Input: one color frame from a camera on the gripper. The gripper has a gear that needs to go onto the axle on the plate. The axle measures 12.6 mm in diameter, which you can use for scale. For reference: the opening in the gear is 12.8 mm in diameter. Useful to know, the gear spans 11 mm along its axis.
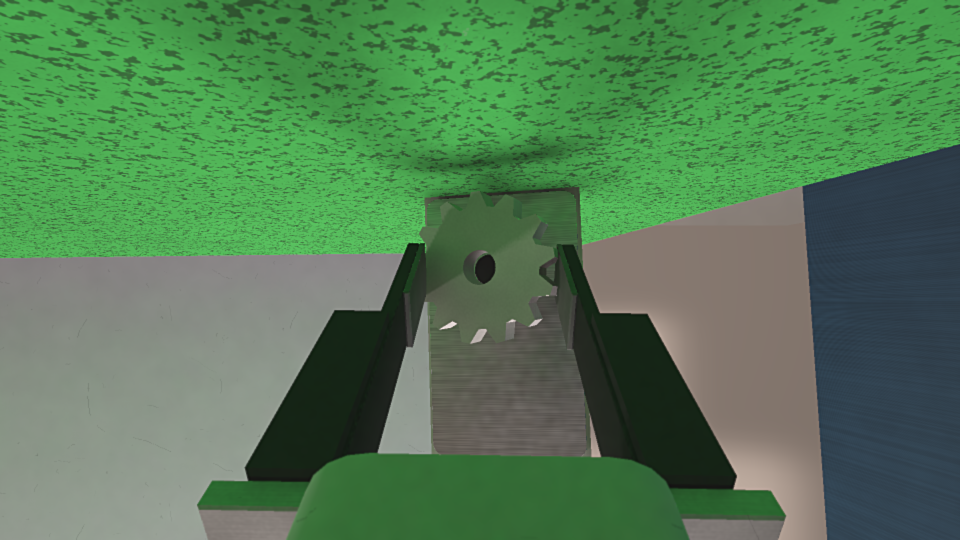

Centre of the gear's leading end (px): (489, 268)
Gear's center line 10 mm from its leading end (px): (480, 267)
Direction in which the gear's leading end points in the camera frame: [0.35, 0.04, 0.94]
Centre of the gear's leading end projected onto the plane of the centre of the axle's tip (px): (492, 269)
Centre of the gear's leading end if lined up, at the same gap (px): (486, 268)
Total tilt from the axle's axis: 10°
